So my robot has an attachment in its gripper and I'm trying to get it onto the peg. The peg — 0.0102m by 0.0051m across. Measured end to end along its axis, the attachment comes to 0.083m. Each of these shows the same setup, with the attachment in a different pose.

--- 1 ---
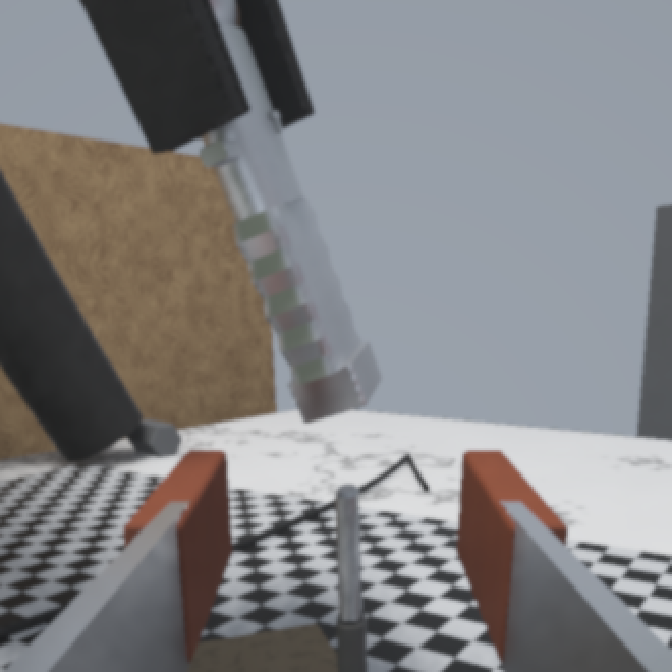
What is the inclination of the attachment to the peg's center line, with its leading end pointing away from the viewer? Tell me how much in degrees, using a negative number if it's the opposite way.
7
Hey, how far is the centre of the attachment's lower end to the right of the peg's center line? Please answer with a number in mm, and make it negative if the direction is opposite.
0
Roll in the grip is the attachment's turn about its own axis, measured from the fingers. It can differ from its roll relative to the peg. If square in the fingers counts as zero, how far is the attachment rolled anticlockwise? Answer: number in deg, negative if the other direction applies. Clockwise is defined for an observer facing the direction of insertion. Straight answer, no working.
4
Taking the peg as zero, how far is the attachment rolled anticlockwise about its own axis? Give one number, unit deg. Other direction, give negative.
-9
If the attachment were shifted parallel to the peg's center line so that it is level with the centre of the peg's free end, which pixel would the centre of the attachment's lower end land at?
x=347, y=488
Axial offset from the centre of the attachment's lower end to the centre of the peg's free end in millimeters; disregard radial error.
20 mm

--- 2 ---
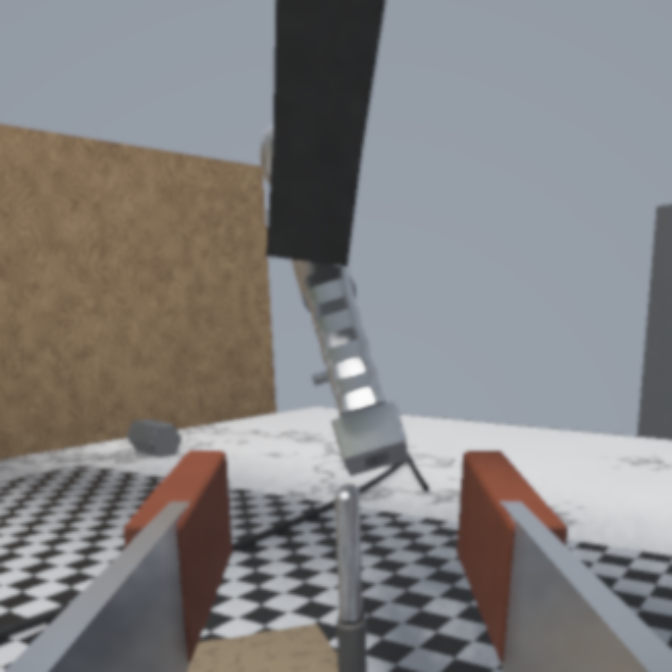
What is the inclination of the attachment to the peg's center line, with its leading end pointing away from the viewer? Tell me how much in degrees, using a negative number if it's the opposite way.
-25
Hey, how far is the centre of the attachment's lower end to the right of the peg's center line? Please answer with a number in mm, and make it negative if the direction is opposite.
7
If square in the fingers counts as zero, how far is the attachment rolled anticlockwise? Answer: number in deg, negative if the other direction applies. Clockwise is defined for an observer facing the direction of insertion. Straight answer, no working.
7
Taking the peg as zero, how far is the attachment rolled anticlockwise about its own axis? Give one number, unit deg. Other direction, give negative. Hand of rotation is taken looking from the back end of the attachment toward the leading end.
3
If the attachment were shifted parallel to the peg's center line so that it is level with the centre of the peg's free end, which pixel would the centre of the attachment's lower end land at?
x=377, y=487
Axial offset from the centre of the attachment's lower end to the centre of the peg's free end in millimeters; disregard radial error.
6 mm

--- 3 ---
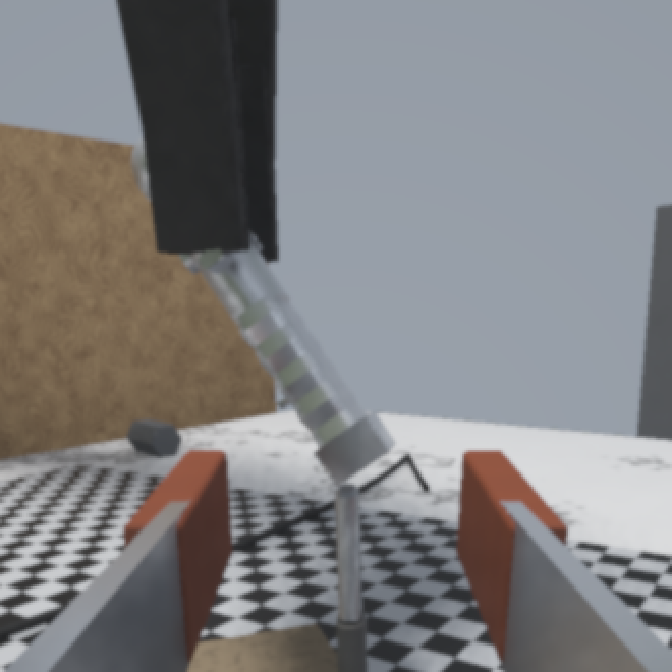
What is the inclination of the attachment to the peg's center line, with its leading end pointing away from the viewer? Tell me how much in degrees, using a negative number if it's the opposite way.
-10
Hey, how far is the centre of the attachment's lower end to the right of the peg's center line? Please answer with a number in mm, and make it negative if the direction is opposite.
5
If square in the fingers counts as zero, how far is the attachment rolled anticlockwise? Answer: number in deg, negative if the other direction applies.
2
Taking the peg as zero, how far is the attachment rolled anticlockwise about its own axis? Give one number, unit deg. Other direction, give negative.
0
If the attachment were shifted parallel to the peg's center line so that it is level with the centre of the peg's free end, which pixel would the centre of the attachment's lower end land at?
x=368, y=485
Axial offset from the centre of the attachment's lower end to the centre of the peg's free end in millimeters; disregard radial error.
5 mm

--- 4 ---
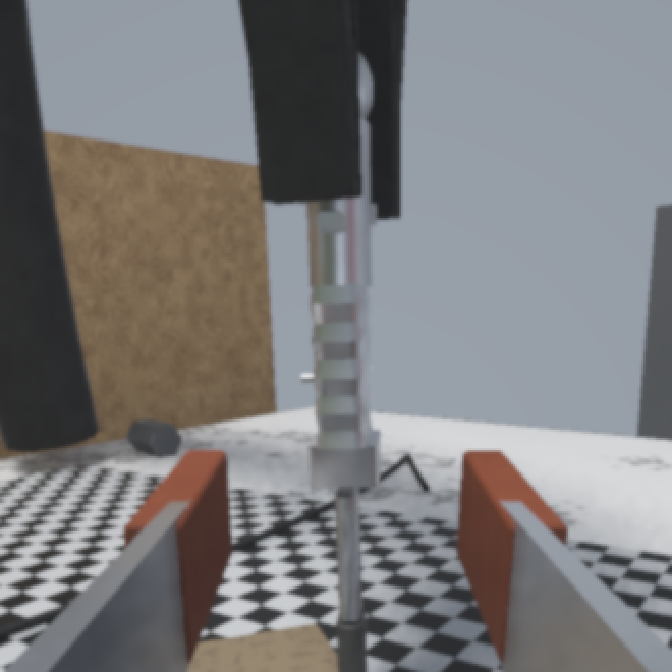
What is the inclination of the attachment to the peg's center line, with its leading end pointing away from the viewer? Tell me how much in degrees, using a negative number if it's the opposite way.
0
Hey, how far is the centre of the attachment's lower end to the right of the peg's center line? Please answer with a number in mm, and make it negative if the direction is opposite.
0
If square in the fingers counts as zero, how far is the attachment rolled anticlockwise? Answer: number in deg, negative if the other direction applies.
11
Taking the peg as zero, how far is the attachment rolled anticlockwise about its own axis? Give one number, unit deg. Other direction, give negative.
0
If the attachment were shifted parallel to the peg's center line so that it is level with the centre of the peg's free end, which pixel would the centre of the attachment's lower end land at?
x=347, y=488
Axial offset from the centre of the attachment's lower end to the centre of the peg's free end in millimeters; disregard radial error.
3 mm

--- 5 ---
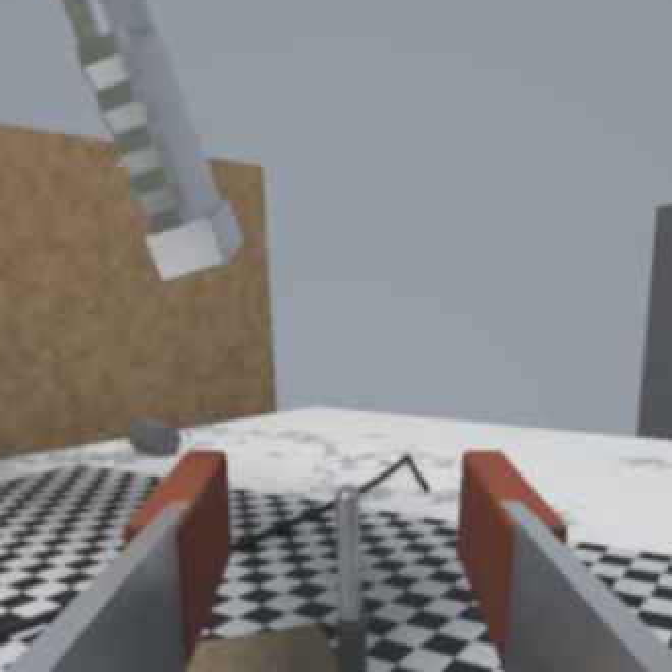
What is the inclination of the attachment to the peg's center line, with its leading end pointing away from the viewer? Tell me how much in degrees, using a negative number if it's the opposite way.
14
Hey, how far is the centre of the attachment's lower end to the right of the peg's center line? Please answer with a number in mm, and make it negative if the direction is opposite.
-28
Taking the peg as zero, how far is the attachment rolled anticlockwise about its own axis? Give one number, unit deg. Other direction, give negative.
0
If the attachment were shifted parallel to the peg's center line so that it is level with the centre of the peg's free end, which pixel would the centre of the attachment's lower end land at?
x=223, y=487
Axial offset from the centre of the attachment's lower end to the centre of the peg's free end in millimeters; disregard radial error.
49 mm

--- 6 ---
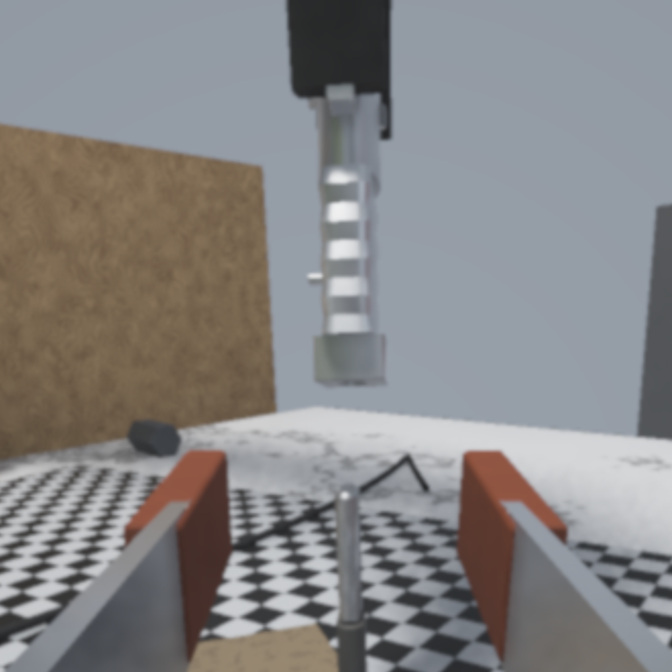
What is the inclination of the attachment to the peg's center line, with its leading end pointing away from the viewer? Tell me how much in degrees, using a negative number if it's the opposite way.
-10
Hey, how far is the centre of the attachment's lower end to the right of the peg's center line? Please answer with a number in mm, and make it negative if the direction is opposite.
2
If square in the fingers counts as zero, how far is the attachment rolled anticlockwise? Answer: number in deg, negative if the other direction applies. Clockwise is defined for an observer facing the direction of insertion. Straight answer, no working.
0
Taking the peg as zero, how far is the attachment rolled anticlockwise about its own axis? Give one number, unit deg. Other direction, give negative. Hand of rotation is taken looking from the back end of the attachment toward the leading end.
0
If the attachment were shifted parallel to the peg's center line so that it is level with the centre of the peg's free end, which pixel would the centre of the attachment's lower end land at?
x=355, y=488
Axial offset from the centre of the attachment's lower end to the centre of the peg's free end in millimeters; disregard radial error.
23 mm
